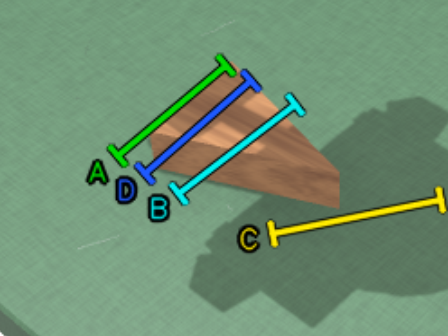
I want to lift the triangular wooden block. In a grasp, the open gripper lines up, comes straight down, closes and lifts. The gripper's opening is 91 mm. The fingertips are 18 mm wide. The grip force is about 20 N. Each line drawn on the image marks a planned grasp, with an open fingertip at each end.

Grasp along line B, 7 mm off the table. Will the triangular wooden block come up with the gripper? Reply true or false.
true
